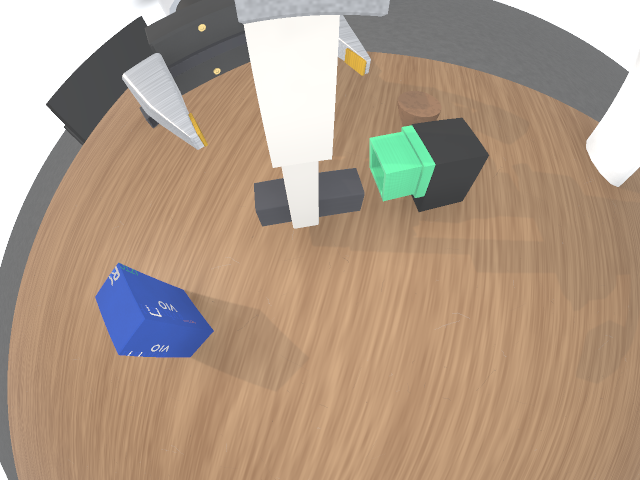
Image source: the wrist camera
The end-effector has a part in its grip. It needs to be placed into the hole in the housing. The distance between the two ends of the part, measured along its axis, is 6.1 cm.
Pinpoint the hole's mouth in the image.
(376, 170)
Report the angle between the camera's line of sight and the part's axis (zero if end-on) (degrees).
75°
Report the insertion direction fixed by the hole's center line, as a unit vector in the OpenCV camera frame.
[0.97, -0.25, -0.06]
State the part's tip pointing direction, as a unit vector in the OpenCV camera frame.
[0.98, -0.17, 0.08]
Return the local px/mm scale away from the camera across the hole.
0.4
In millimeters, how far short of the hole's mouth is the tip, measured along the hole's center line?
12.9 mm
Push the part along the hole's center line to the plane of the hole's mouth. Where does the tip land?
(377, 184)
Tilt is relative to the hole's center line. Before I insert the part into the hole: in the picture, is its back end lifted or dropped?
Lifted
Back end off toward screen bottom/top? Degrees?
Toward screen top, 6°
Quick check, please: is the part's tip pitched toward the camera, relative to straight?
No
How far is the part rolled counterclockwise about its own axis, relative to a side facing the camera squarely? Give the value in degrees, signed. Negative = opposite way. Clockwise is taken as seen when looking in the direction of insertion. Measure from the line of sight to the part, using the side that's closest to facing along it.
+34
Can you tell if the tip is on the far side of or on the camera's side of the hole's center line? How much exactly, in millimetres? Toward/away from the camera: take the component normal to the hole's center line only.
Hard to tell from this view: somewhere between 2.0 mm to the far side and 13.0 mm to the far side. I'd look again from closer, or from another side.
